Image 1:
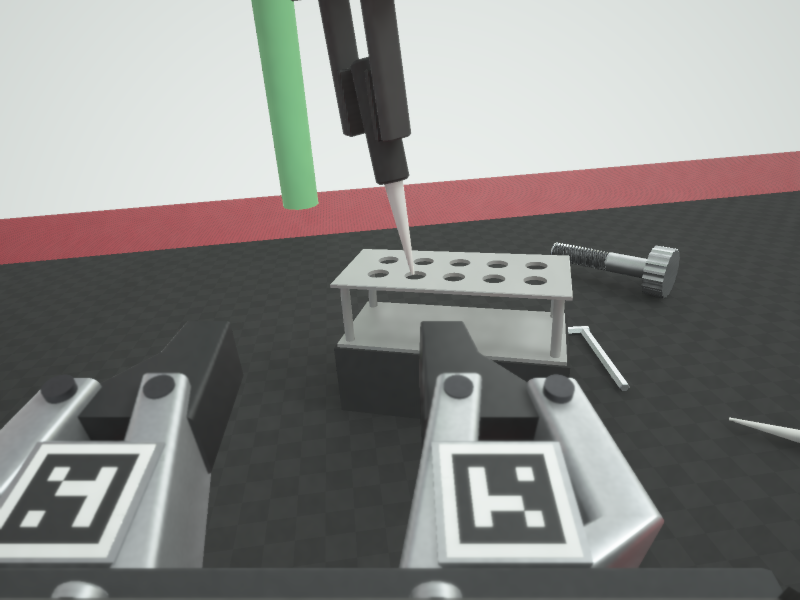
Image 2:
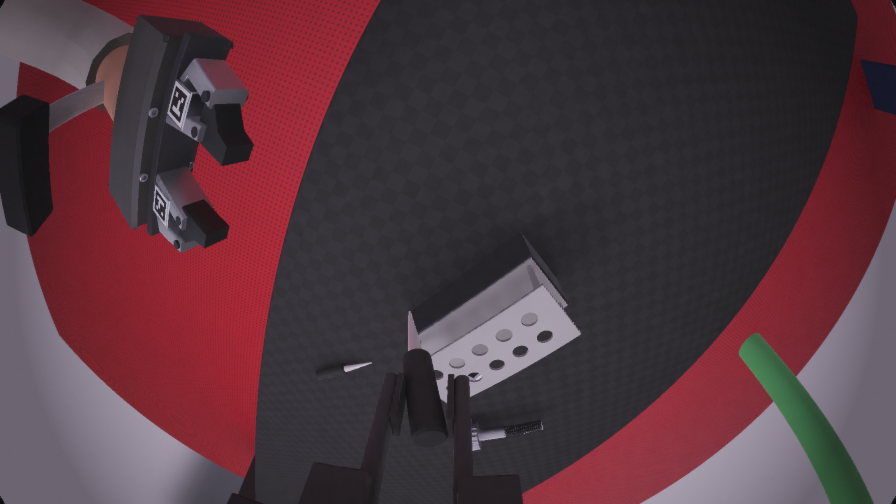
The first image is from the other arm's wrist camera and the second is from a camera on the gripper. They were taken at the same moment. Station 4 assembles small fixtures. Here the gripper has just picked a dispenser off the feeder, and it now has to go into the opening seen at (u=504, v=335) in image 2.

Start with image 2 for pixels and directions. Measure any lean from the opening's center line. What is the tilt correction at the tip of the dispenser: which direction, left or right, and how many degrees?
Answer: Right, 11.8°
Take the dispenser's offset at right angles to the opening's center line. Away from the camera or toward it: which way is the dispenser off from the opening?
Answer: toward
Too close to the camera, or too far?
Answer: Too close.
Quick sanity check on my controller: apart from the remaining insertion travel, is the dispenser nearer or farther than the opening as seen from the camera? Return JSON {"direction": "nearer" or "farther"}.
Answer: {"direction": "nearer"}
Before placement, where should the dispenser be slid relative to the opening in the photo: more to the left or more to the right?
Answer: It should be slid more to the right.
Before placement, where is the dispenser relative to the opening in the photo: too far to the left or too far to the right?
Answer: It's too far to the left.
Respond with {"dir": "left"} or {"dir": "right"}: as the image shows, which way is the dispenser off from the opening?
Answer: {"dir": "left"}
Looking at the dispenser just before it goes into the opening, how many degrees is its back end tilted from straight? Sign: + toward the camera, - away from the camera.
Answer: +2.0°
